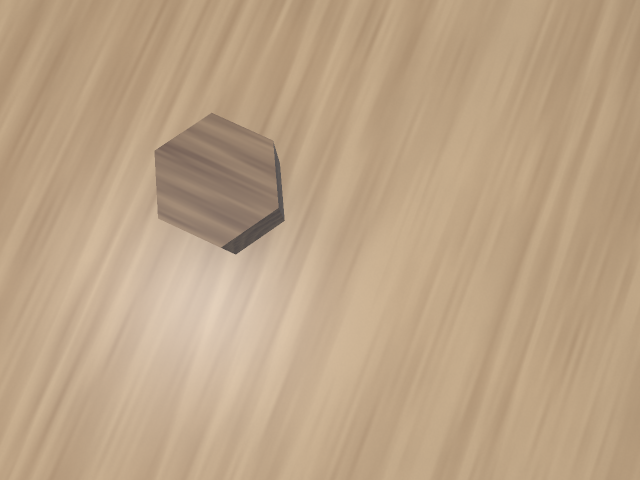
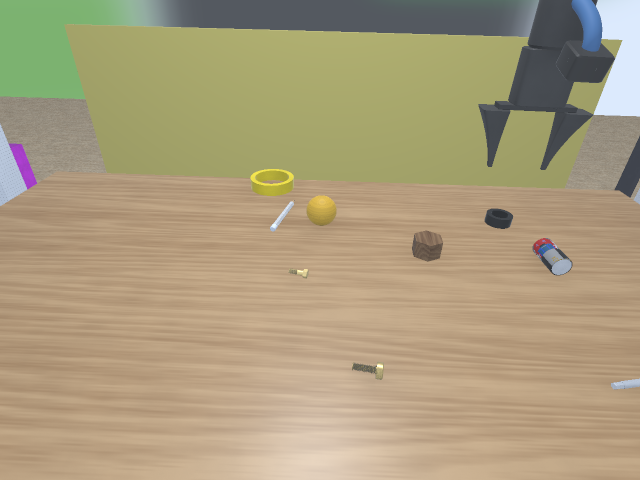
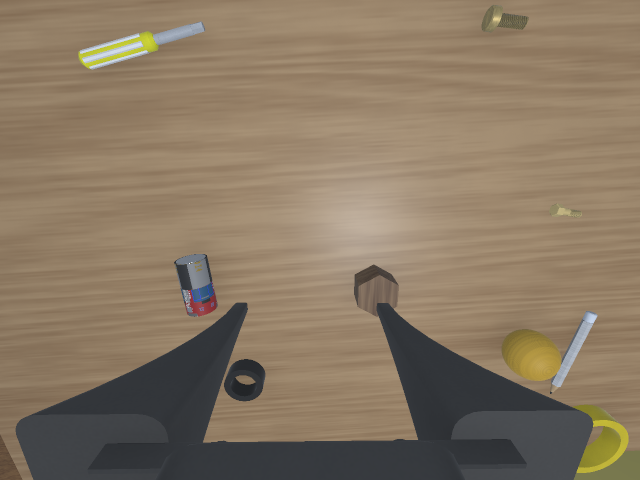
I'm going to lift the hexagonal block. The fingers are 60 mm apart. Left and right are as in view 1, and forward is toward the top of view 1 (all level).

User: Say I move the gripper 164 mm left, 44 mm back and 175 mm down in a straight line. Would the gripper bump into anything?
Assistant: No.
